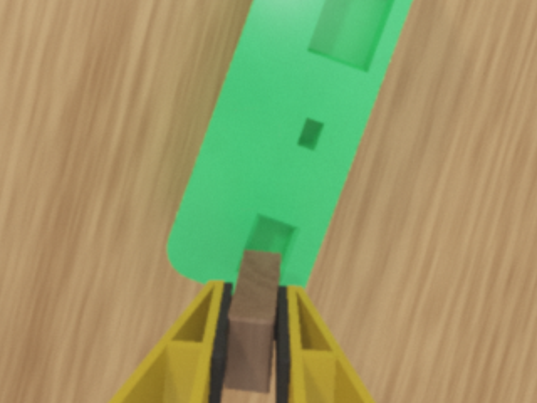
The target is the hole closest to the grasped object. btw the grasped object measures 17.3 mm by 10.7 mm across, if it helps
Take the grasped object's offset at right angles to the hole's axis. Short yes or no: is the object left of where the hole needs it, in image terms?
Yes
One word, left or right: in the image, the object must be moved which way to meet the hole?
right
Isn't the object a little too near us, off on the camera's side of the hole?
No
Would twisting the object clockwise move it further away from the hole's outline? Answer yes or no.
No
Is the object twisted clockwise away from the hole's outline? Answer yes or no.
No
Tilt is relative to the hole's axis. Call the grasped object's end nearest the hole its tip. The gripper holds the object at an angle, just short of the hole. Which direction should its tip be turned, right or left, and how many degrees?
Left, 3 degrees
